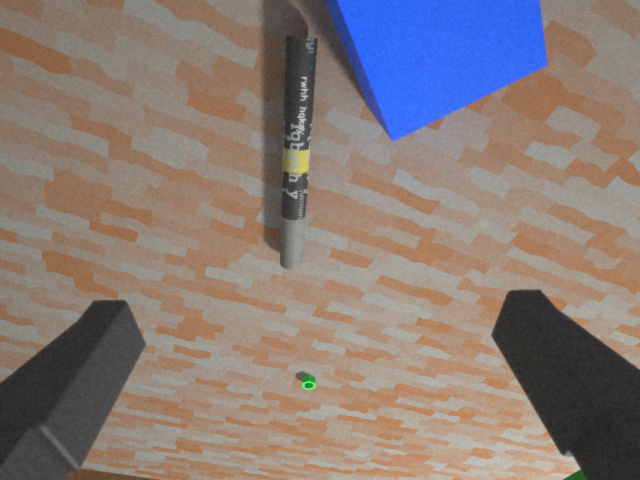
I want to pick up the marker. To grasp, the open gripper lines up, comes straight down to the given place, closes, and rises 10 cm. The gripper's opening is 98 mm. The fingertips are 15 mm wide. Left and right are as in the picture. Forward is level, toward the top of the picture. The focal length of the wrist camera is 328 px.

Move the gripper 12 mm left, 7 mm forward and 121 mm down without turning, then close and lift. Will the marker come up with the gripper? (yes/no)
no

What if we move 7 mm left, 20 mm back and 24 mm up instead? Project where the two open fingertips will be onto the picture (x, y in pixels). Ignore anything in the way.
[86, 458] and [491, 446]

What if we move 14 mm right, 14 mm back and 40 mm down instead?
[229, 272] and [474, 266]

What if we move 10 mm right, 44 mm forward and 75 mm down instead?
[215, 99] and [463, 94]

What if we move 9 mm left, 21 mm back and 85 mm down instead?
[205, 229] and [392, 224]

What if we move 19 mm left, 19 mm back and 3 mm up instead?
[89, 376] and [421, 367]

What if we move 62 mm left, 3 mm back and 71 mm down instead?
[72, 212] and [288, 207]

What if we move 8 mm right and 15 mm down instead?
[184, 286] and [498, 278]
